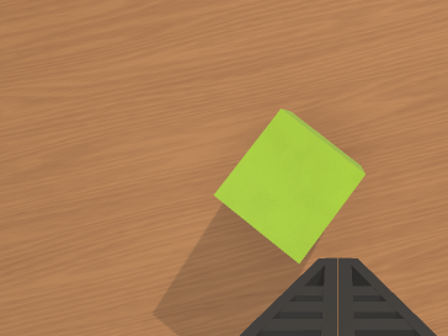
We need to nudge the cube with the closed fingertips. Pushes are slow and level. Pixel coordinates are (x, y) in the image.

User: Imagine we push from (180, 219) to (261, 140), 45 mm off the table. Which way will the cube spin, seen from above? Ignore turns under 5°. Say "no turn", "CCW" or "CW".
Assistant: CW
